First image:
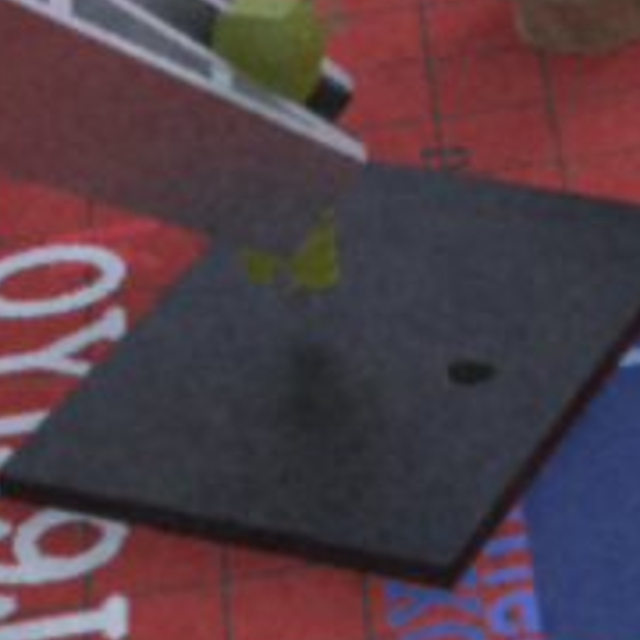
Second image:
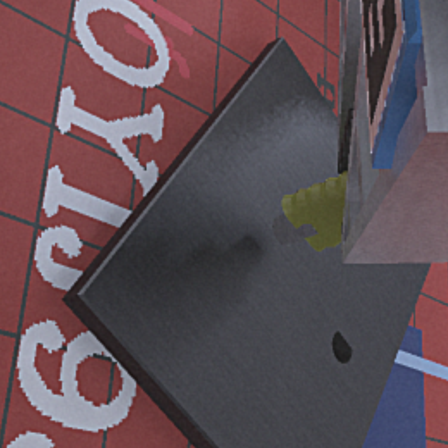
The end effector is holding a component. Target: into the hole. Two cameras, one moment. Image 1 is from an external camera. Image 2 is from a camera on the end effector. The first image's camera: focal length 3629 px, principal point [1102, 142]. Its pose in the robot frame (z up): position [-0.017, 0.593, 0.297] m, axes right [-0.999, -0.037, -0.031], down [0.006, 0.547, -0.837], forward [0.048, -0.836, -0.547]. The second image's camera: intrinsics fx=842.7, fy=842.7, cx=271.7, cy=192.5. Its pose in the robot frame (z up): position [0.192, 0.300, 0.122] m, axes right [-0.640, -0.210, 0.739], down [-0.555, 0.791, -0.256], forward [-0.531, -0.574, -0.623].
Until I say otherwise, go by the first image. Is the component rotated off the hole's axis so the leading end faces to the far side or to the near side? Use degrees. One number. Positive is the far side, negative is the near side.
-5

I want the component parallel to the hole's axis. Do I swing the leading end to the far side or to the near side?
far side

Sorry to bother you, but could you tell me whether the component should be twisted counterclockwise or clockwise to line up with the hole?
Clockwise

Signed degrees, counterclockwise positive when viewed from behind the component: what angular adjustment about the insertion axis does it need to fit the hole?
-7

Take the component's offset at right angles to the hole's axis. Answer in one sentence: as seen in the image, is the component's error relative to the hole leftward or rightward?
Its error is leftward.

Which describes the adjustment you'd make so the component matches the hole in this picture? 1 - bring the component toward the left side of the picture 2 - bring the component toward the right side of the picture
2

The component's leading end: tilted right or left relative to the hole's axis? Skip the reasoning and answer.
left

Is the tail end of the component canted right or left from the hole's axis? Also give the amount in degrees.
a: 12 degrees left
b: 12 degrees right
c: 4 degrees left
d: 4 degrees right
d

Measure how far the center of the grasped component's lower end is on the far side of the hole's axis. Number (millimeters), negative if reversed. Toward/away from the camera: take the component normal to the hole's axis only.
+16.6
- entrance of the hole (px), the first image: [471, 370]
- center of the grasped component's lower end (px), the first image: [294, 306]
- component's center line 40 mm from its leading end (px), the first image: [264, 25]
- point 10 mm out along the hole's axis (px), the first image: [461, 306]
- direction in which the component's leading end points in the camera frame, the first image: [-0.01, 0.89, 0.46]
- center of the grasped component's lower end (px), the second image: [282, 231]
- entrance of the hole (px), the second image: [342, 347]
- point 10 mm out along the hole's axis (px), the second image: [386, 339]
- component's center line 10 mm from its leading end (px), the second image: [328, 214]
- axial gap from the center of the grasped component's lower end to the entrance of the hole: 2.9 mm
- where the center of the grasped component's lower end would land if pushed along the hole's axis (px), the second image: [269, 235]
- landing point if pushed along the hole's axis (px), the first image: [298, 325]
